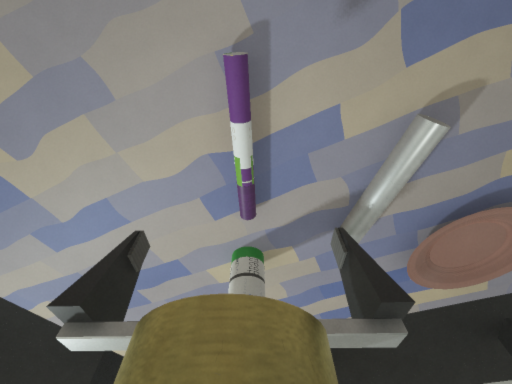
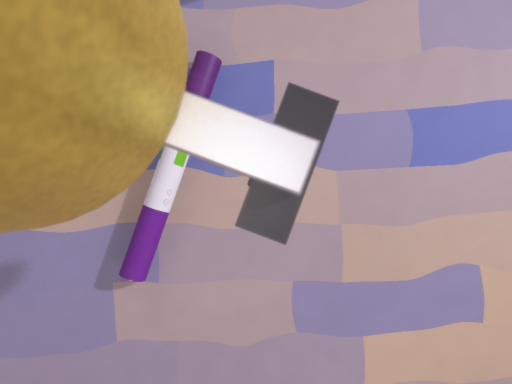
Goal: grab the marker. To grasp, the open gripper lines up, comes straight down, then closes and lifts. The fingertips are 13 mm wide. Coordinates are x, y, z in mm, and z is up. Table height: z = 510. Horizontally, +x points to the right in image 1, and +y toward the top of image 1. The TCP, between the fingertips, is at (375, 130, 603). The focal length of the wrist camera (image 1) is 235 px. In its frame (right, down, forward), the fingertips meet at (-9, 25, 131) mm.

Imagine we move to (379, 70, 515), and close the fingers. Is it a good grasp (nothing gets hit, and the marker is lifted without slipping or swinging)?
Yes.
